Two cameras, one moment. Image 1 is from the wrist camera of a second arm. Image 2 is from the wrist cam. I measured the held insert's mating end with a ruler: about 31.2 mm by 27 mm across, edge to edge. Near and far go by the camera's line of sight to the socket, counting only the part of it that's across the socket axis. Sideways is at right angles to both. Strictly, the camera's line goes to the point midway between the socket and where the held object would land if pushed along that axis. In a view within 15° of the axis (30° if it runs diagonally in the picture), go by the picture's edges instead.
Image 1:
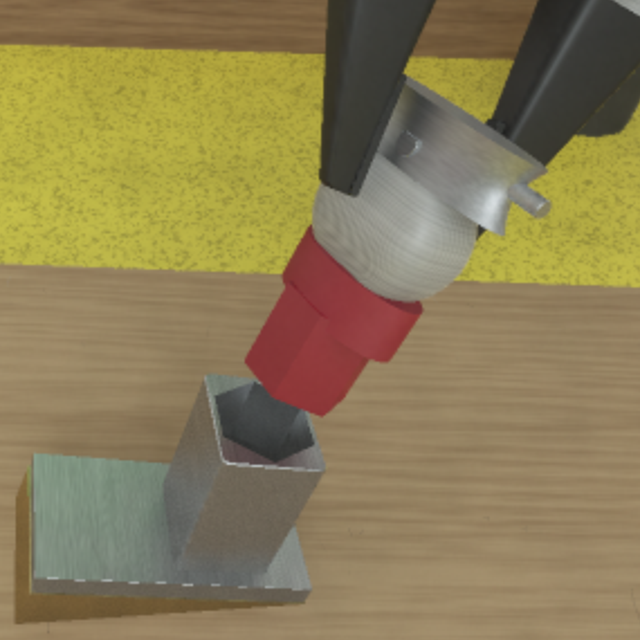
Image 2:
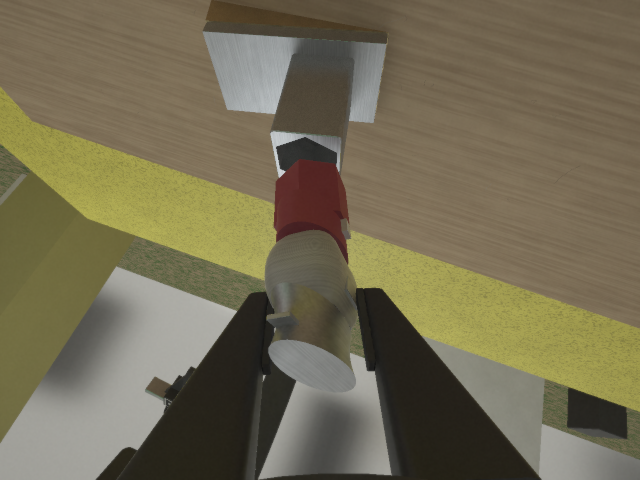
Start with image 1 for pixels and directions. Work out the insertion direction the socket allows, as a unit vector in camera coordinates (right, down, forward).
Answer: [-0.25, 0.68, 0.69]
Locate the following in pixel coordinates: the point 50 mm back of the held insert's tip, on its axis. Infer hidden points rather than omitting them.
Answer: [388, 227]
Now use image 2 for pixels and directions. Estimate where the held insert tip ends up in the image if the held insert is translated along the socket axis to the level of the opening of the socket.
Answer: [315, 159]
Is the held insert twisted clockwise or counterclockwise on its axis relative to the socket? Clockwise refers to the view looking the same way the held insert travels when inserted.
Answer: Counterclockwise
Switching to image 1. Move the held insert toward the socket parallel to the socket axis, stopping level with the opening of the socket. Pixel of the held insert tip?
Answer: [276, 416]
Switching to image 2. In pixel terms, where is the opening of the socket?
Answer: [307, 161]
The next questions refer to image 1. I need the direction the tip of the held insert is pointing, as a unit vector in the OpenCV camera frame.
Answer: [-0.41, 0.76, 0.51]
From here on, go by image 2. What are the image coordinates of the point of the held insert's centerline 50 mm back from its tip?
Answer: [314, 283]
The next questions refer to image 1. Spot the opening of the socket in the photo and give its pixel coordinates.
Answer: [264, 420]
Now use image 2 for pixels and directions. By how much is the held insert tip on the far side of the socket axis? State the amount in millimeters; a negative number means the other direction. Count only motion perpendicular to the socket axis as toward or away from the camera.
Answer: -2.9
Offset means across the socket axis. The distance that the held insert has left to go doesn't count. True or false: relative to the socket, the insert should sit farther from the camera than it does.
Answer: True
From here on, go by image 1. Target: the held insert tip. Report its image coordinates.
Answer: [292, 382]
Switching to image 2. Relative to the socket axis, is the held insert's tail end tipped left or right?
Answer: Right
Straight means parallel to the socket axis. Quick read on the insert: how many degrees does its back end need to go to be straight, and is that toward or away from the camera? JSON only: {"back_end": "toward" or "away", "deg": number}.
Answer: {"back_end": "away", "deg": 11}
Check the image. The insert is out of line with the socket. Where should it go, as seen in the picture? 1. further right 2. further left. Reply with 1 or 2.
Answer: 2
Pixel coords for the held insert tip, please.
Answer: [311, 183]
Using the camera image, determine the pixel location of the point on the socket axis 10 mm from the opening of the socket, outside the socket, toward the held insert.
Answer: [303, 178]
